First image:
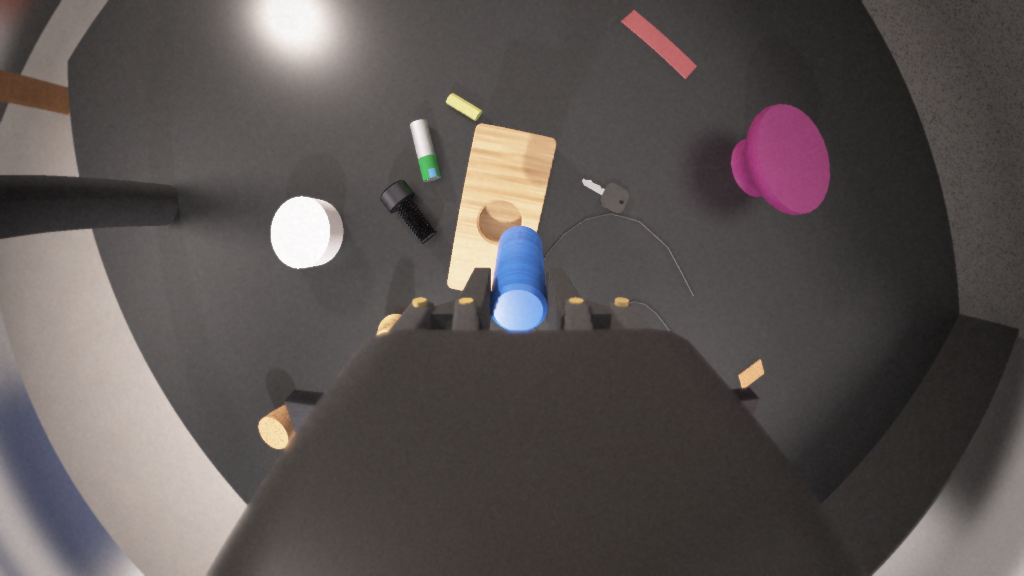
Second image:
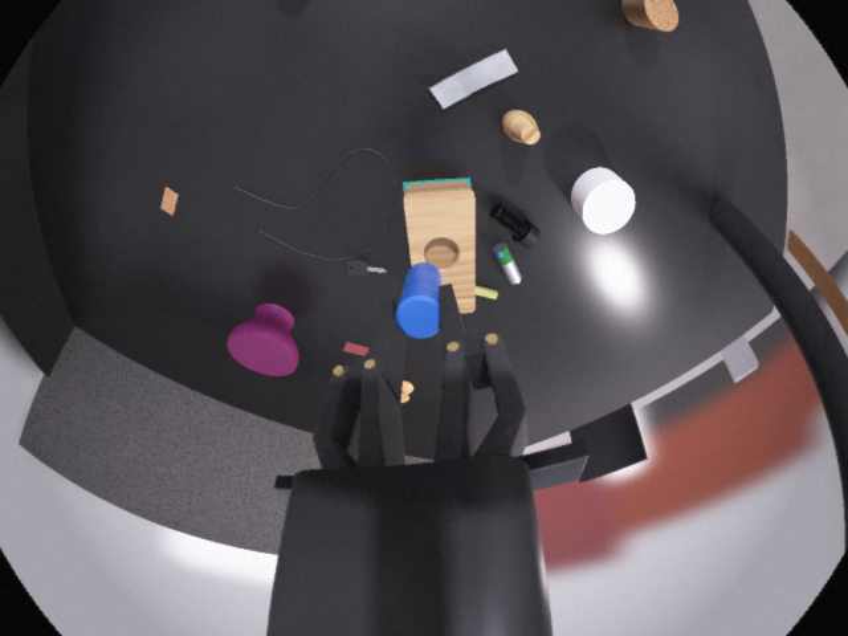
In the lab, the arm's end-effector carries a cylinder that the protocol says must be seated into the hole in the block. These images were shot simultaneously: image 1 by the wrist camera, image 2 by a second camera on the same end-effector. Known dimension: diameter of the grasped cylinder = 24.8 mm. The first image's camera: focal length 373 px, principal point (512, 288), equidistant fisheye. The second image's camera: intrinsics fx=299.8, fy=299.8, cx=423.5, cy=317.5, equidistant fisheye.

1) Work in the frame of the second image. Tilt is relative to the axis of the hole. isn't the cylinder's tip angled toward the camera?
no

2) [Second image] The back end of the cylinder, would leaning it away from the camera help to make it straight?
Yes
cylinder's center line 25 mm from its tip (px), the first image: (519, 264)
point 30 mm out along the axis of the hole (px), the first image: (498, 229)

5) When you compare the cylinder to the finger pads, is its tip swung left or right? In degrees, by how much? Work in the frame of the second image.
2 degrees left
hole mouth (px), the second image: (440, 254)
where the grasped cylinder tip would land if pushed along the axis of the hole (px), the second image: (424, 252)

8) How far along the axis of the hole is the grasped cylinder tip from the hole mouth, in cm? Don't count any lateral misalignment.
Hard to tell from this far: probably 2.90 to 5.50 cm. A closer look would settle it.
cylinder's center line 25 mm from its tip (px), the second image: (422, 290)
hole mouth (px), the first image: (500, 222)
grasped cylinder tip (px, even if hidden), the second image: (424, 278)
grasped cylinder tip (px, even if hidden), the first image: (520, 244)

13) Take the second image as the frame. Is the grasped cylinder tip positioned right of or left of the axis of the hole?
left

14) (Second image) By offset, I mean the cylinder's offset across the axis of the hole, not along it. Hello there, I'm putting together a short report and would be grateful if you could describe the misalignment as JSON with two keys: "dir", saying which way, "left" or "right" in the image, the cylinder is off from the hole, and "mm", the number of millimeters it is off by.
{"dir": "left", "mm": 13.8}
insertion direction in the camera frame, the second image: [0.00, -0.62, 0.79]

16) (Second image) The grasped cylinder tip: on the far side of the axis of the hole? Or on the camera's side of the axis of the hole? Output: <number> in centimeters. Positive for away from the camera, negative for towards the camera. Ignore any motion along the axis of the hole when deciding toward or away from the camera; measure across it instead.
-0.32

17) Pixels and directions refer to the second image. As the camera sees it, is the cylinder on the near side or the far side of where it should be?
the near side
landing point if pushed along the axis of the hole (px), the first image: (519, 231)

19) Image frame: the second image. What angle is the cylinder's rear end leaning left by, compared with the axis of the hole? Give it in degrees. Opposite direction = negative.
1
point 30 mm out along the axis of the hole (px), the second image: (442, 272)

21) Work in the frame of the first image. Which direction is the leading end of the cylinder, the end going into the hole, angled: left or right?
right

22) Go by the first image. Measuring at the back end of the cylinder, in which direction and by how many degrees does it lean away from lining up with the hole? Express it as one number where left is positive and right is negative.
+2°
